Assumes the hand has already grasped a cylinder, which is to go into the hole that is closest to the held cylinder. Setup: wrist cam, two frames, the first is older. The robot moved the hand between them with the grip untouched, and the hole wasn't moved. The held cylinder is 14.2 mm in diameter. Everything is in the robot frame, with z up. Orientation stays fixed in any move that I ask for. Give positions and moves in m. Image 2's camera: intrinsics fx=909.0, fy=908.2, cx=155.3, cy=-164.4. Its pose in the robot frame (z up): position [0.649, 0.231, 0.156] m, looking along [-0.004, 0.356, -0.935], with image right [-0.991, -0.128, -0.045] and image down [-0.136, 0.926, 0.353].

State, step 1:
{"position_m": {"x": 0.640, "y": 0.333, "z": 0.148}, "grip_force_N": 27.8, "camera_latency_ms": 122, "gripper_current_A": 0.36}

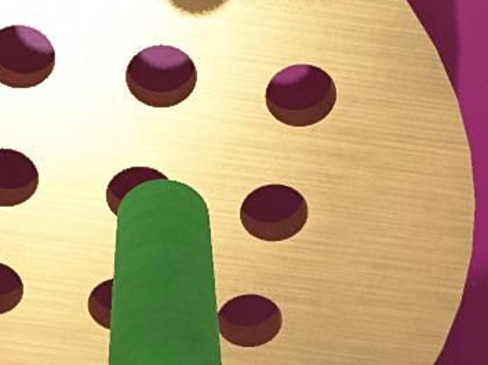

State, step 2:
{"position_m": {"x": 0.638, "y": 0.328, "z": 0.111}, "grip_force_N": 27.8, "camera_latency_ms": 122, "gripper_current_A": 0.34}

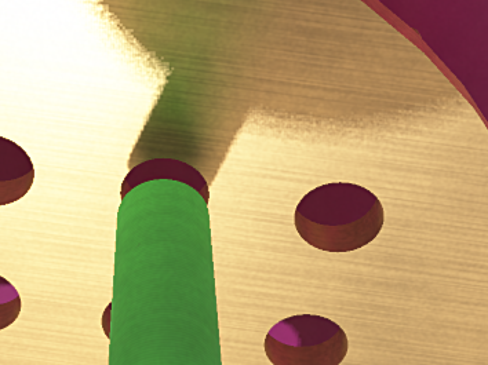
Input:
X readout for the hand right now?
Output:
0.638
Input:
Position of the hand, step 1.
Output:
{"x": 0.640, "y": 0.333, "z": 0.148}
